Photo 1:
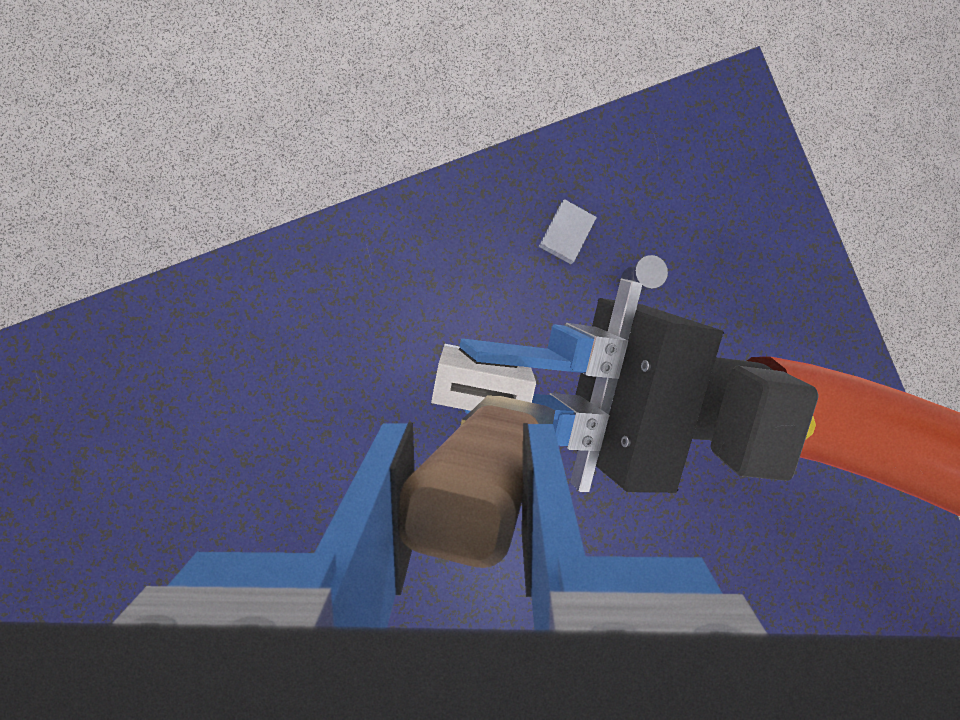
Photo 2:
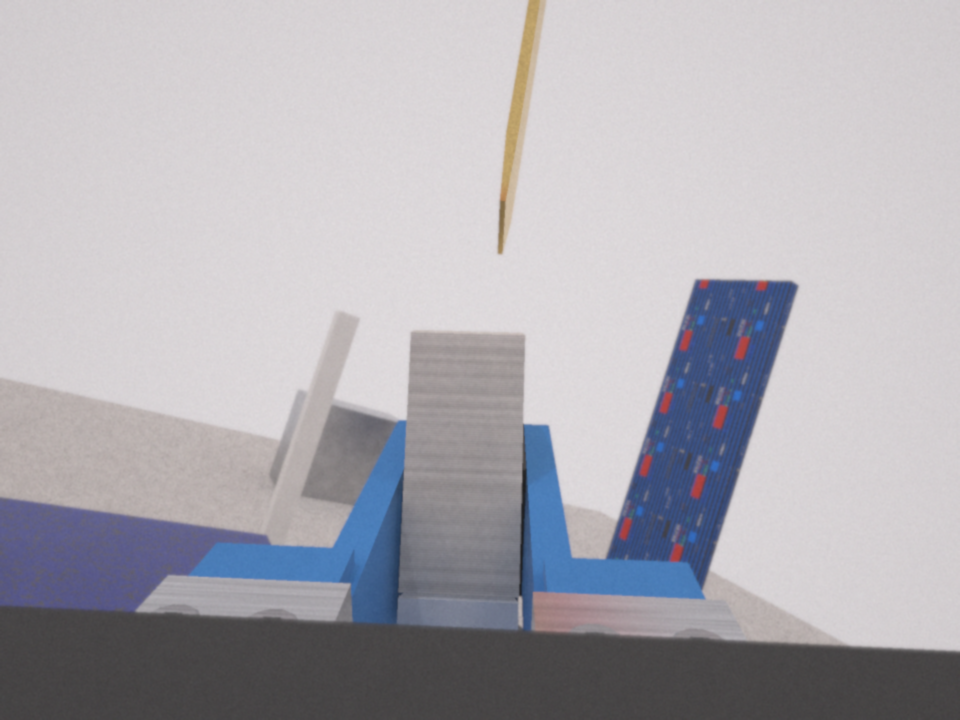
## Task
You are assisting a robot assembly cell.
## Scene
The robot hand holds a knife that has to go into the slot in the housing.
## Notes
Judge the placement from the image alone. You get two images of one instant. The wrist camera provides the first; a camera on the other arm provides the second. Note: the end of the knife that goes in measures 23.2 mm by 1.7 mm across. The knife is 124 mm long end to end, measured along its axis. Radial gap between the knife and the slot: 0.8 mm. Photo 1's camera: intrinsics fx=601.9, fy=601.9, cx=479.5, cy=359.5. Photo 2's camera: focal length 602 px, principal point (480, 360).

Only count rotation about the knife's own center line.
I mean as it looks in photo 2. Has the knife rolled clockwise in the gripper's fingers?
no
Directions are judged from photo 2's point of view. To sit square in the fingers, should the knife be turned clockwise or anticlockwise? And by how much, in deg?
11.1° clockwise
